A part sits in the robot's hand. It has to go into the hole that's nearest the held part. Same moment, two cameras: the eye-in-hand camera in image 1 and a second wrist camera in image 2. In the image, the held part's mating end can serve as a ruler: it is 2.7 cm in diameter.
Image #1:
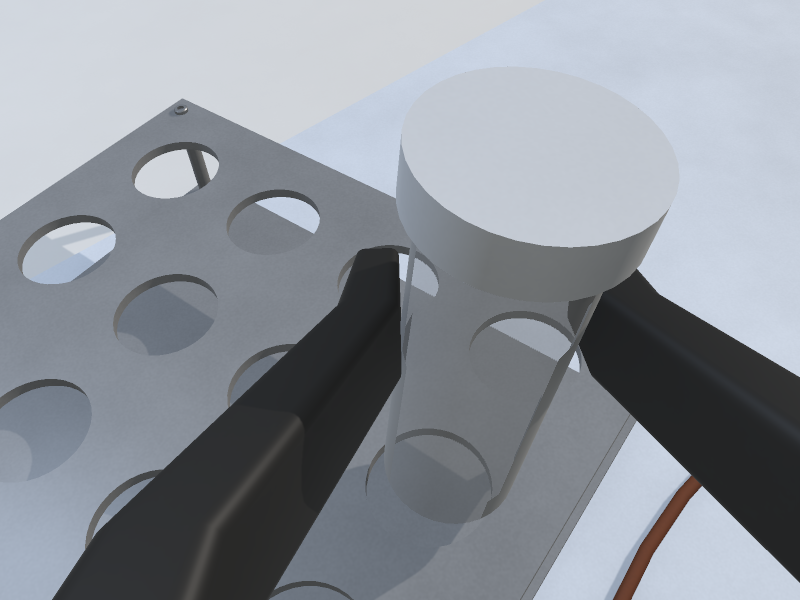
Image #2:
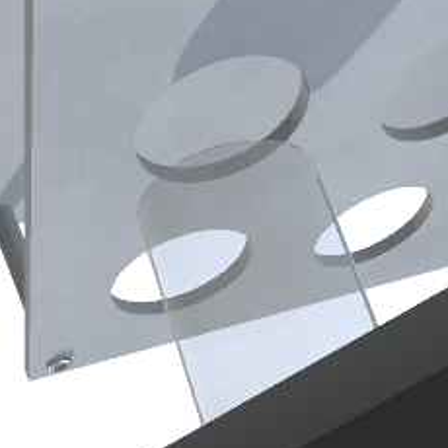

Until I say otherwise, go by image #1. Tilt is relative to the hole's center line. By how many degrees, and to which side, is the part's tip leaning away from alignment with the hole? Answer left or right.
6 degrees, left

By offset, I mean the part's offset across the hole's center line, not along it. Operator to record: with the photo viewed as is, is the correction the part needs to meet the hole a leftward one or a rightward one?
Leftward

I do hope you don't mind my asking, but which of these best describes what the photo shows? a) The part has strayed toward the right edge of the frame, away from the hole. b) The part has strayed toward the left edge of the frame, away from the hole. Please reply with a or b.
a

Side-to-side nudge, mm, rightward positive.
-4.1 mm

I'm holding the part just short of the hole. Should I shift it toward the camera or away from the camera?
I should shift it toward the camera.

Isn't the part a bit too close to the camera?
No
